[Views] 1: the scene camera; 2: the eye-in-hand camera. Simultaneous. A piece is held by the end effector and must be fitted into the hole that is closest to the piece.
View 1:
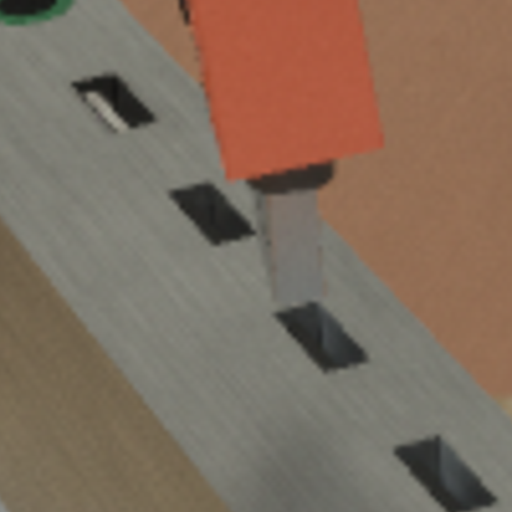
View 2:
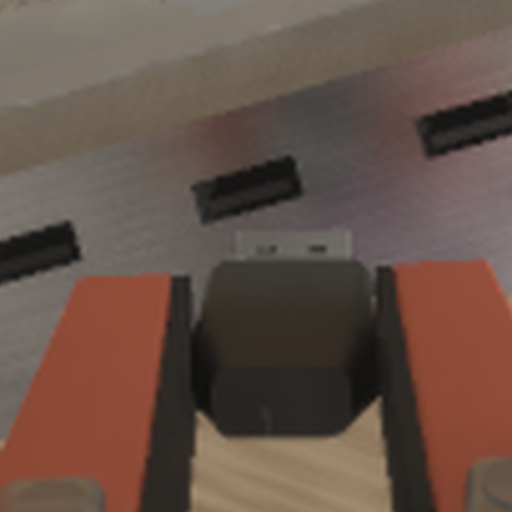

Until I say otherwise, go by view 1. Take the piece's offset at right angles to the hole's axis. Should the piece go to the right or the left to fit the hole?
It should go to the right.
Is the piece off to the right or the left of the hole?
It's off to the left.
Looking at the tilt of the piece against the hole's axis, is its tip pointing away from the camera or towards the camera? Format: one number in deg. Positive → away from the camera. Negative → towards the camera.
1
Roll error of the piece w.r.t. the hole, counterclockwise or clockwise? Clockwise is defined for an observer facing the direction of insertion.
clockwise
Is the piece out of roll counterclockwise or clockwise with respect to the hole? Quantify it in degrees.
clockwise, 15°
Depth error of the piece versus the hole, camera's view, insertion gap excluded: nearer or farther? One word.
nearer
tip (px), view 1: (290, 269)
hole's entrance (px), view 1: (321, 336)
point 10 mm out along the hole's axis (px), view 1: (313, 239)
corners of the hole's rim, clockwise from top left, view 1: (271, 312), (318, 300), (372, 360), (324, 373)
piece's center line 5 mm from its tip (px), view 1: (286, 220)
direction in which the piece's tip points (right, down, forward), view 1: [0.10, 0.94, 0.32]
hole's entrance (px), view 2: (247, 190)
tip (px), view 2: (294, 251)
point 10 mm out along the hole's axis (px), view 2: (239, 222)
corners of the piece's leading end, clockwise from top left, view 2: (237, 231), (350, 228), (351, 272), (238, 275)
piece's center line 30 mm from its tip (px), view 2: (282, 390)
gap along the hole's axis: 10.5 mm
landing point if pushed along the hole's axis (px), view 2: (299, 216)
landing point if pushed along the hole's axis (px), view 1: (299, 372)
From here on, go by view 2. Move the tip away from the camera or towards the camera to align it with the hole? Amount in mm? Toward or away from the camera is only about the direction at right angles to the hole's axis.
towards, 1.5 mm
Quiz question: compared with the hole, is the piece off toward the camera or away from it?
Away from it
